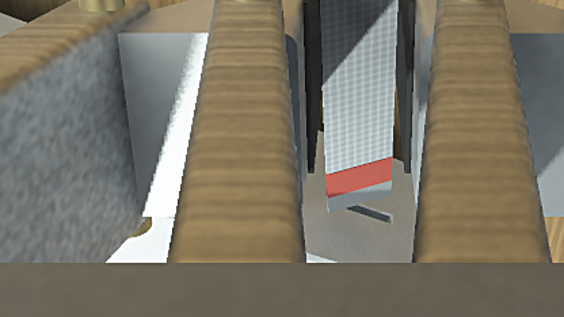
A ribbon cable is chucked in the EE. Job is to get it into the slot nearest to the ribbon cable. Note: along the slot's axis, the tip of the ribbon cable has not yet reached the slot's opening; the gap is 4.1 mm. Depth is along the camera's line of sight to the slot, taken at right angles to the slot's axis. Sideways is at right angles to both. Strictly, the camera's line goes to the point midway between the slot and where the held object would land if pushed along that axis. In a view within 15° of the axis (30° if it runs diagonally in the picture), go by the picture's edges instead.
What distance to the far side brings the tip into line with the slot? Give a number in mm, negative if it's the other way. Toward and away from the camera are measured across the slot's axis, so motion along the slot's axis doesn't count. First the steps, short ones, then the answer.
Tip at [359, 202], slot at [362, 209]
Gap along the axis ≈ 4.1 mm
Pushed straight in, it lands at [347, 216]
Its miss has a component of 15.1 px to the near side
Scale that way ≈ 3.67 px/mm
Offset = 15.1 / 3.67 = 4.1 mm
Final answer: 4.1
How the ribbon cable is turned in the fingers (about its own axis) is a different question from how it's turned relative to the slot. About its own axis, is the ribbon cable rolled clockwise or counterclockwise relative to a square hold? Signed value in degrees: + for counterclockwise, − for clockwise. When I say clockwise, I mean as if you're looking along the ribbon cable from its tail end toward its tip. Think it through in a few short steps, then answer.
Across its tip, its midline runs from [327, 211] to [390, 193]
Square in the fingers, that would run from [326, 202] to [392, 202]
So it's rolled about 20° counterclockwise
Final answer: 20
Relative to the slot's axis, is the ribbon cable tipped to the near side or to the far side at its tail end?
Near side
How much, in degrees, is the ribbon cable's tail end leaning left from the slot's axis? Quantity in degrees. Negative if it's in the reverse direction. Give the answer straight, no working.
23
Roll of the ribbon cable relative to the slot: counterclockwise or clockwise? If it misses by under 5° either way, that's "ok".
Counterclockwise
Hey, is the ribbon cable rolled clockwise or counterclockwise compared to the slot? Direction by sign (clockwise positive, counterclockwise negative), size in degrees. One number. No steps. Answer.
-17
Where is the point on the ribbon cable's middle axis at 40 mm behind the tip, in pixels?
[359, 23]
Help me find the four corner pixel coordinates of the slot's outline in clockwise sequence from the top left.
[332, 195], [391, 215], [392, 223], [333, 203]
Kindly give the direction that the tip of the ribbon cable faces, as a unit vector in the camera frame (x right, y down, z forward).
[0.00, 0.76, 0.64]
